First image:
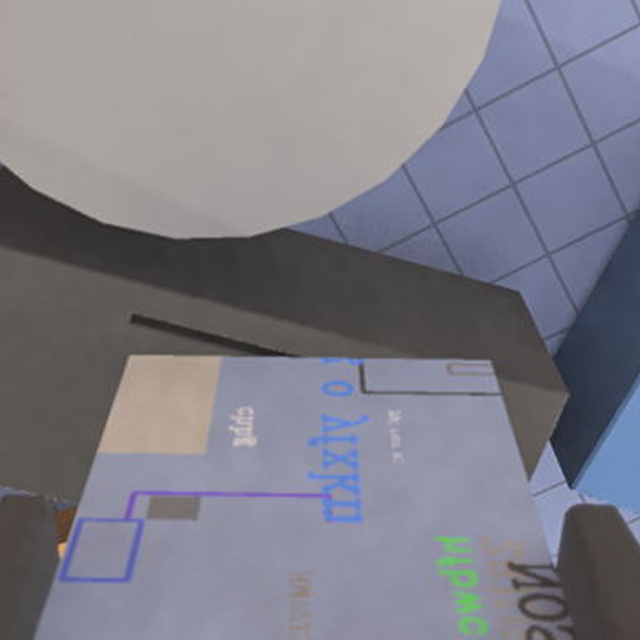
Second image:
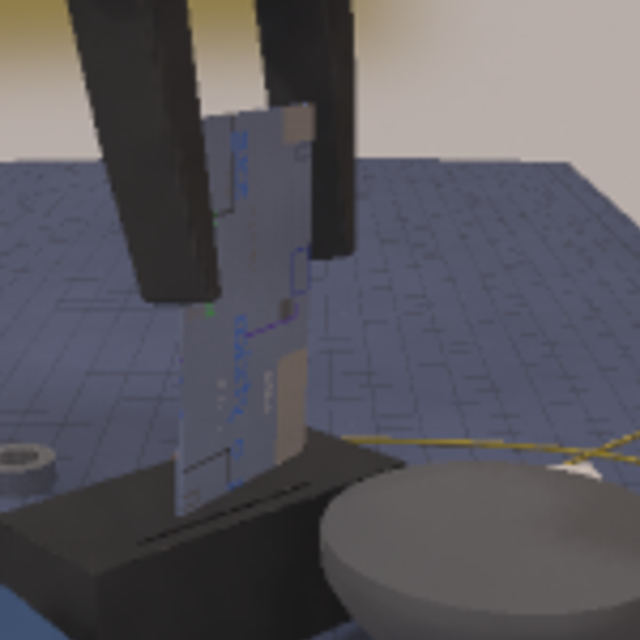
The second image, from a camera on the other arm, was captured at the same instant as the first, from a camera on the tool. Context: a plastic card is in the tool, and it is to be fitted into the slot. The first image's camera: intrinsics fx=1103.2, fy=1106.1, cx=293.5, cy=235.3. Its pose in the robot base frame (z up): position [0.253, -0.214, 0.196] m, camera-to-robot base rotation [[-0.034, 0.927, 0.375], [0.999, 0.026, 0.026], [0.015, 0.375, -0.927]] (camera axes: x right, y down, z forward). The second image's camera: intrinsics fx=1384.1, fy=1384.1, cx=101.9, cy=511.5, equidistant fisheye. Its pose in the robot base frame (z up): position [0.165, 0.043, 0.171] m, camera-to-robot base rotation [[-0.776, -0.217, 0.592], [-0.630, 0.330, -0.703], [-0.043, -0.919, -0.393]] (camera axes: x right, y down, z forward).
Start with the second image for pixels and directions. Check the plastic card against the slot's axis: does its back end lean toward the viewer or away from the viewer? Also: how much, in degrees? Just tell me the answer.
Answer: 1° away
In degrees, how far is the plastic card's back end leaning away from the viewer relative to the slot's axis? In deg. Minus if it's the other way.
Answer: 1
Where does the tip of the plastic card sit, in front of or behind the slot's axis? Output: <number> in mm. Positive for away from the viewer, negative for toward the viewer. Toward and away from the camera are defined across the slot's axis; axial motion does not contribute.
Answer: -4
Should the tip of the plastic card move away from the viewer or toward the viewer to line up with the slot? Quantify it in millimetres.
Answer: 4 mm away
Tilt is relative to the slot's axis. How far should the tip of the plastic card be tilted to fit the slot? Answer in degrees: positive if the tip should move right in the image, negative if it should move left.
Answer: +2°
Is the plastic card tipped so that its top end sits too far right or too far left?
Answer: right
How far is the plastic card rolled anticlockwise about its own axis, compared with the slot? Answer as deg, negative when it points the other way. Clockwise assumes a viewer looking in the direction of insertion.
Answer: 16
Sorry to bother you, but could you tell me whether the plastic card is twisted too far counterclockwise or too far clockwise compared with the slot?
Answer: Counterclockwise
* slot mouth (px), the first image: [297, 361]
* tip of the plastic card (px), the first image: [309, 359]
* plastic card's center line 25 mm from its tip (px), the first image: [308, 451]
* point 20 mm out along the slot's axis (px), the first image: [300, 428]
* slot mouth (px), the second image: [229, 511]
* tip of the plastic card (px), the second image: [244, 481]
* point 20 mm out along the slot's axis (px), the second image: [228, 433]
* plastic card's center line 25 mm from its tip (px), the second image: [247, 378]
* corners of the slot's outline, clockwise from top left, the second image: [138, 541], [307, 482], [311, 484], [143, 543]
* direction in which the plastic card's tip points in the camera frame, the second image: [0.01, 0.93, 0.37]
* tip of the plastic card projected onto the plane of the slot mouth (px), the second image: [244, 518]
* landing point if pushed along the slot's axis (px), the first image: [308, 331]
